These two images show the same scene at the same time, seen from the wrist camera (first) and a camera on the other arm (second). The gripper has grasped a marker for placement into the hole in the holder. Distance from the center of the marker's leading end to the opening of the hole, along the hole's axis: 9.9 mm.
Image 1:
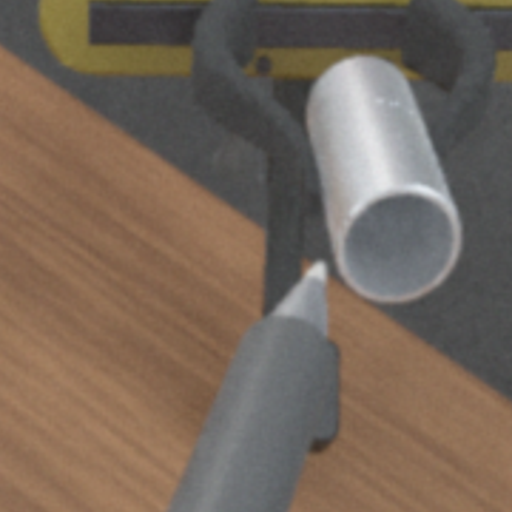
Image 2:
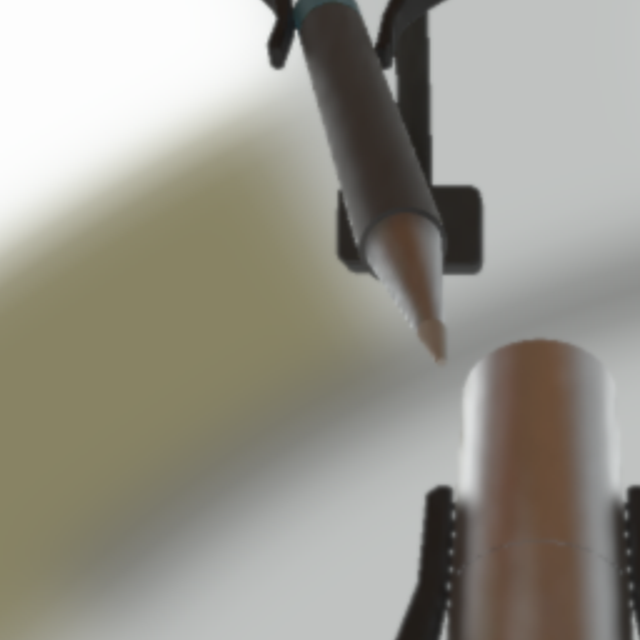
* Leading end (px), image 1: (320, 266)
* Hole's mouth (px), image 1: (398, 246)
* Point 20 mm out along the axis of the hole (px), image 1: (413, 297)
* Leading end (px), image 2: (441, 362)
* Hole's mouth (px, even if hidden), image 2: (539, 398)
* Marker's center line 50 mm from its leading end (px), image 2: (391, 210)
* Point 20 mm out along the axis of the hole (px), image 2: (539, 322)
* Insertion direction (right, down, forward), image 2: [0.00, 0.72, -0.70]
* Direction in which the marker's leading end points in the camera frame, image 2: [0.26, 0.68, -0.69]
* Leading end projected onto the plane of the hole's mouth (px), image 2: (438, 401)
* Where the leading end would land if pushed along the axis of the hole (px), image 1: (315, 242)
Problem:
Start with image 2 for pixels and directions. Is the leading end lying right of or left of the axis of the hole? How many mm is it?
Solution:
Left, 16 mm
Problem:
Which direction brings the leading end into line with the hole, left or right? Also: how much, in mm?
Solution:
Right, 16 mm
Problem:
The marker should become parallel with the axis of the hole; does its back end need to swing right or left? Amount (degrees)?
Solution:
Right, 15°
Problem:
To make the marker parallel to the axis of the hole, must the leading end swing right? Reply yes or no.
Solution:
No
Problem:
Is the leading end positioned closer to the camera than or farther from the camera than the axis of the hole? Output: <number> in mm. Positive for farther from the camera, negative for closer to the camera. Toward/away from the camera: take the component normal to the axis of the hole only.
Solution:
2
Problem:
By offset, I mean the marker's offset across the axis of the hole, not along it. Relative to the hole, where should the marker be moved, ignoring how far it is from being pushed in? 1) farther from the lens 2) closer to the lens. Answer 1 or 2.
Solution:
2
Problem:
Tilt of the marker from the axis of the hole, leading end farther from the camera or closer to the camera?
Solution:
Closer
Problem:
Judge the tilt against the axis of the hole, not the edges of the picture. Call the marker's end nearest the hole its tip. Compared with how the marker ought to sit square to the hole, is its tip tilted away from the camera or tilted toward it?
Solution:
Toward it
